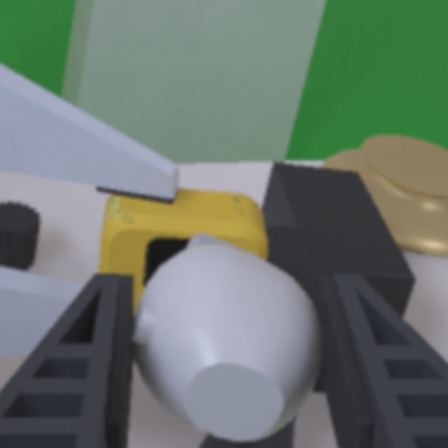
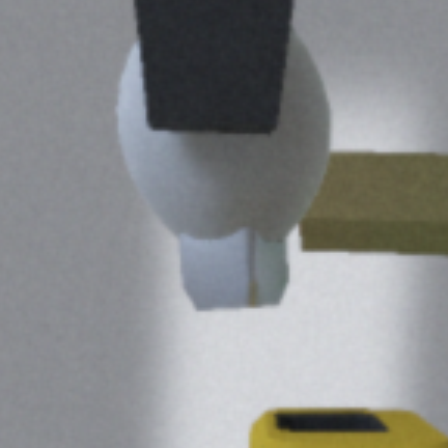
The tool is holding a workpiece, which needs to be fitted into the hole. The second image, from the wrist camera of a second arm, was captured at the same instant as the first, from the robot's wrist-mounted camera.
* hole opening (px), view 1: (188, 268)
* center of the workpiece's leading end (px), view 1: (218, 261)
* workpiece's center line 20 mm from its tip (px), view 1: (224, 316)
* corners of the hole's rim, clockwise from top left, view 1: (150, 238), (232, 245), (226, 296), (145, 290)
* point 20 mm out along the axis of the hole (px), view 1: (189, 324)
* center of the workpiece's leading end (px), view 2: (239, 308)
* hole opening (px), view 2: (328, 421)
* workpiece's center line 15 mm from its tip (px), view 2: (232, 206)
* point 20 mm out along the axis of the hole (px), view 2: (331, 285)
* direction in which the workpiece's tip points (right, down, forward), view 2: [0.06, 0.99, 0.15]
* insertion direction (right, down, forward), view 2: [-0.01, 0.99, 0.15]
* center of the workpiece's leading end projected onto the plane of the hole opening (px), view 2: (238, 416)
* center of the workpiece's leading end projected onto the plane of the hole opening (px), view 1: (215, 219)
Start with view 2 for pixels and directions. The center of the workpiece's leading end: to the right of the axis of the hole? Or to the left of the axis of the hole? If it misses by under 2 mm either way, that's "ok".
left
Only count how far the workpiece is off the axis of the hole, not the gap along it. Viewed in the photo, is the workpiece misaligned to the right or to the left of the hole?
Left
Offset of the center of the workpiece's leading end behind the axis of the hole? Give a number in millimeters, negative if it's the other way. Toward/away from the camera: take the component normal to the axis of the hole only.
+4.4
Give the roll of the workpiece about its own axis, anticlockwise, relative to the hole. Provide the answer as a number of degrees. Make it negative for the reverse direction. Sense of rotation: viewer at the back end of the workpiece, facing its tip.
-20.1
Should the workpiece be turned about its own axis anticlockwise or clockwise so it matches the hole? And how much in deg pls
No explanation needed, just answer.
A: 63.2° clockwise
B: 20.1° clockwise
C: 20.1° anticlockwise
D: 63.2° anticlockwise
C
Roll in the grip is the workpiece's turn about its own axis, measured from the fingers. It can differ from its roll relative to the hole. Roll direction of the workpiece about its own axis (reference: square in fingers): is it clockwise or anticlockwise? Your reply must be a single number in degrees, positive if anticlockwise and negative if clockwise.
-24.9
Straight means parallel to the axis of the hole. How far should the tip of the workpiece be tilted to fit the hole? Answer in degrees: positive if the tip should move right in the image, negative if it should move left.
-4.1°
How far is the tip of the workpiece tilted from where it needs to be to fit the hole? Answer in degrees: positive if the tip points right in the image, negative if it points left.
+4.1°
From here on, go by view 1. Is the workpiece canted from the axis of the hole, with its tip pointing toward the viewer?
no
